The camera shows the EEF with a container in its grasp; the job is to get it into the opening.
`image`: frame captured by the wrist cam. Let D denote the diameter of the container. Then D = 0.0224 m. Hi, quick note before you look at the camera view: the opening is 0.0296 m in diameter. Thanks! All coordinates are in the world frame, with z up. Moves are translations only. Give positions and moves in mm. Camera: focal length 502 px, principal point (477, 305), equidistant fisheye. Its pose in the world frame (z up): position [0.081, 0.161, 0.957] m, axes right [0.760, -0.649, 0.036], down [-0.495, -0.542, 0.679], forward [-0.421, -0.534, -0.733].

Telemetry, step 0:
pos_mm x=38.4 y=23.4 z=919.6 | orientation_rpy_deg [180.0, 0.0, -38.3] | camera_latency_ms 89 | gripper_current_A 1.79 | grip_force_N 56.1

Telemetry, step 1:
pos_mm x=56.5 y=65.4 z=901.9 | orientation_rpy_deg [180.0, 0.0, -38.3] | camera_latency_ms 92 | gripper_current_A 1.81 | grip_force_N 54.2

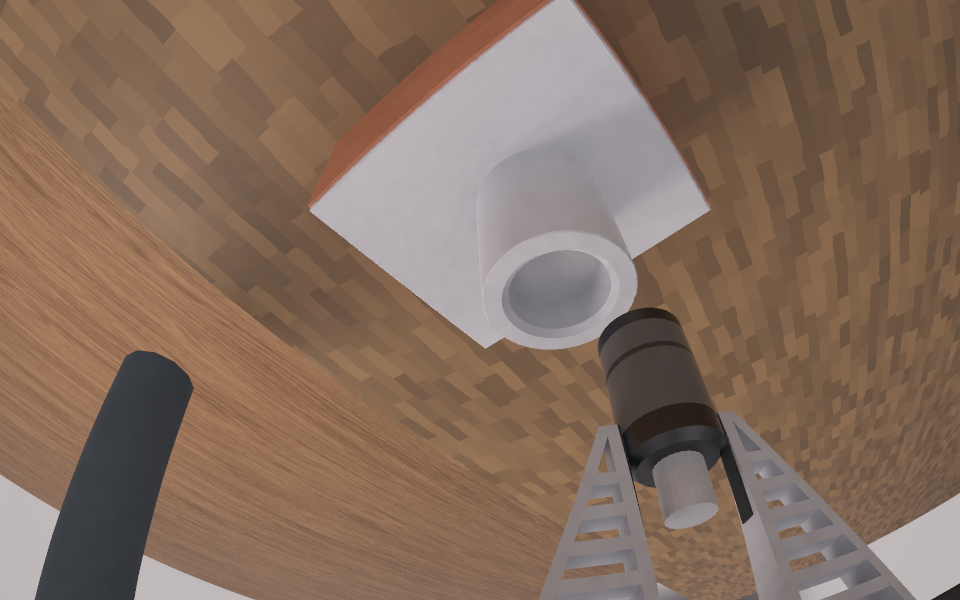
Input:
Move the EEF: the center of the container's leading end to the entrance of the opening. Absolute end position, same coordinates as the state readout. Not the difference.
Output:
x=41.8 y=74.6 z=883.5
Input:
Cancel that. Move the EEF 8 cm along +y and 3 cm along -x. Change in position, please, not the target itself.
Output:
x=-30.0 y=80.0 z=0.0
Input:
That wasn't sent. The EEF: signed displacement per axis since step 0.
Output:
x=18.1 y=42.0 z=-17.7
